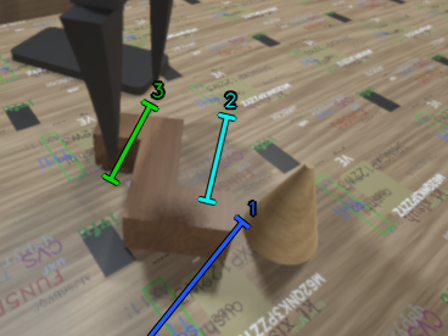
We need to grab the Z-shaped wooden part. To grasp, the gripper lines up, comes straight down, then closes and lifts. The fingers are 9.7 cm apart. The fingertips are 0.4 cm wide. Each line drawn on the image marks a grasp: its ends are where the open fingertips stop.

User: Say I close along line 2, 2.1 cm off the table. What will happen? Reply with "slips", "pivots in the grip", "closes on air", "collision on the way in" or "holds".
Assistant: collision on the way in
